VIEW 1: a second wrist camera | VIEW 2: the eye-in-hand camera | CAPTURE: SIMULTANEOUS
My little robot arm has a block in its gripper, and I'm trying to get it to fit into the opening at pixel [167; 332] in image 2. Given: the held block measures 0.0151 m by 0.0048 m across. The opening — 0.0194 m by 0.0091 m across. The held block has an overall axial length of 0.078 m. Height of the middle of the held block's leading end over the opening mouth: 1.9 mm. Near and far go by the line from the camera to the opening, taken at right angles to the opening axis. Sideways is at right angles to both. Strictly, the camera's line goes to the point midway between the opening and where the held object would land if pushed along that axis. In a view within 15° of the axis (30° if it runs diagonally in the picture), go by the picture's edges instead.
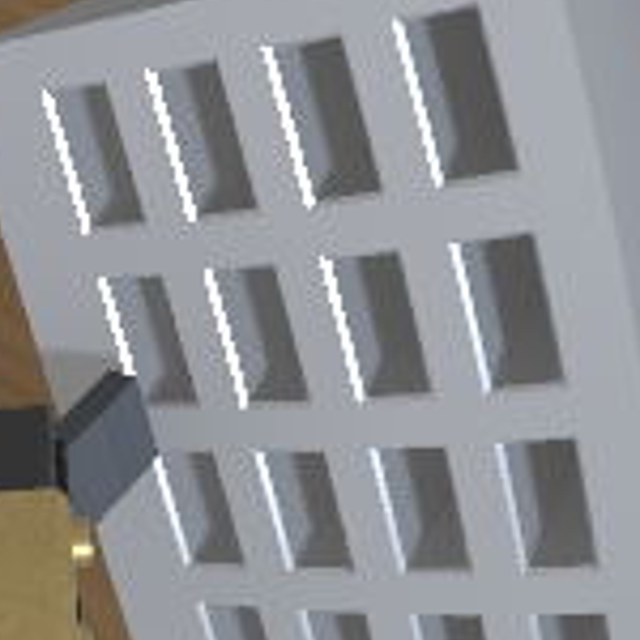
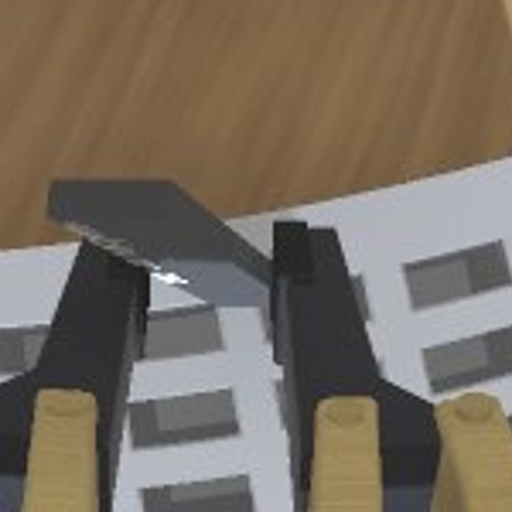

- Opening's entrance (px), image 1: (199, 511)
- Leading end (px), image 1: (135, 412)
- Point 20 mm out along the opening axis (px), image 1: (123, 588)
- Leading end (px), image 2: (257, 294)
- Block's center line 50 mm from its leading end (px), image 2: (176, 243)
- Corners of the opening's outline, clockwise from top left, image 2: (111, 316), (215, 301), (223, 347), (118, 362)
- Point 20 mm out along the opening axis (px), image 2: (154, 330)
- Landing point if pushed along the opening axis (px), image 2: (257, 295)
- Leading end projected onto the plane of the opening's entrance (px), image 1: (142, 406)

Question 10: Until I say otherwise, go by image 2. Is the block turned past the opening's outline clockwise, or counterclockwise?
clockwise

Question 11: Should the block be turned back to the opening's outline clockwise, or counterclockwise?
counterclockwise

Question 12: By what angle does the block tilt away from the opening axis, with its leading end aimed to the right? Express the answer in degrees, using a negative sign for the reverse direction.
12

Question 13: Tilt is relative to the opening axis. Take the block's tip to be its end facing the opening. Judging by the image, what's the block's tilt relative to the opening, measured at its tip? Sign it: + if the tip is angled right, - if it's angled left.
12°

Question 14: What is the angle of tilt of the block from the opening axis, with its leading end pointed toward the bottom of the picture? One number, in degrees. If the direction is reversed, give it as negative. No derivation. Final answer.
6

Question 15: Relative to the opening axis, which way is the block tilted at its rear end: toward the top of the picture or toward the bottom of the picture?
Up

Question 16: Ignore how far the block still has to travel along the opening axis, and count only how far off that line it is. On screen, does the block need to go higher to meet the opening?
No

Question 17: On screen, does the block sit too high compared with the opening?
Yes

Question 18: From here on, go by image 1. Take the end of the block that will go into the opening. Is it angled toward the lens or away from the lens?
Toward the lens
